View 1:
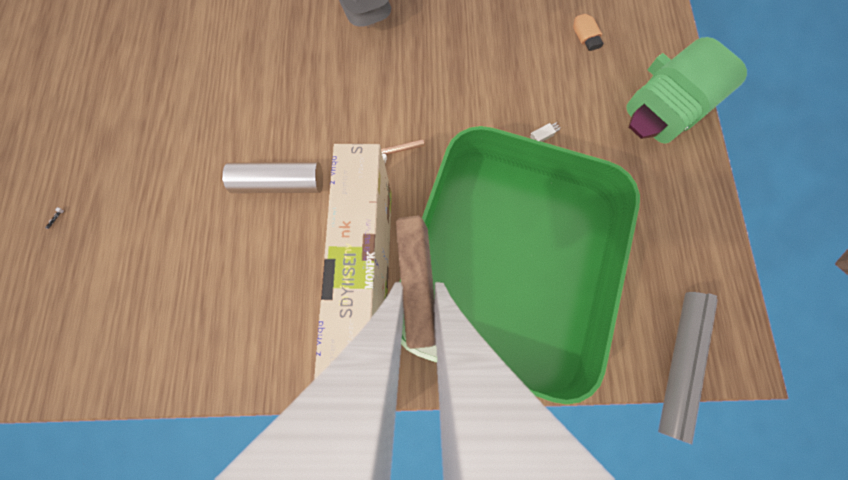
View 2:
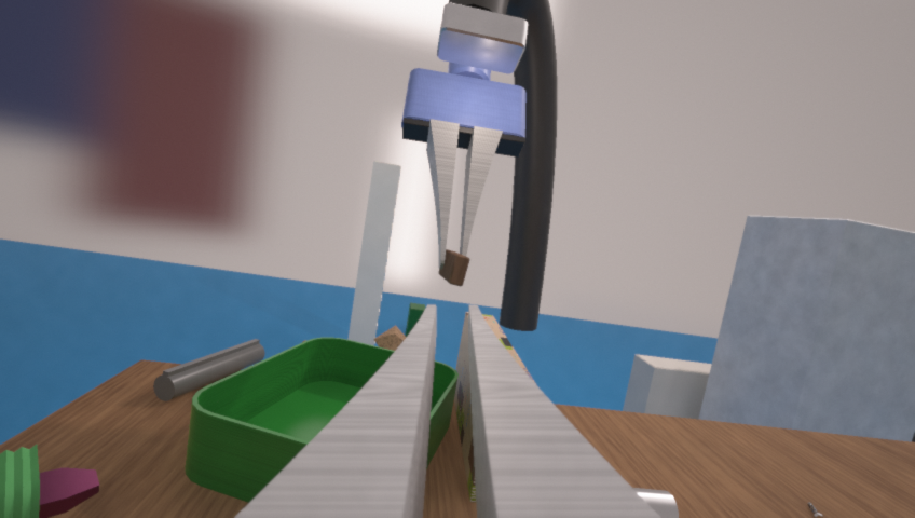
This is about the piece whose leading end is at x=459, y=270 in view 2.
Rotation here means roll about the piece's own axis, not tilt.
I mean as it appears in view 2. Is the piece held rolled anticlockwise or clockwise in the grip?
clockwise
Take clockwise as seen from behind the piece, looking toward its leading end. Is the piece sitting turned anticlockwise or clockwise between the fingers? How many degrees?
anticlockwise, 7.9°
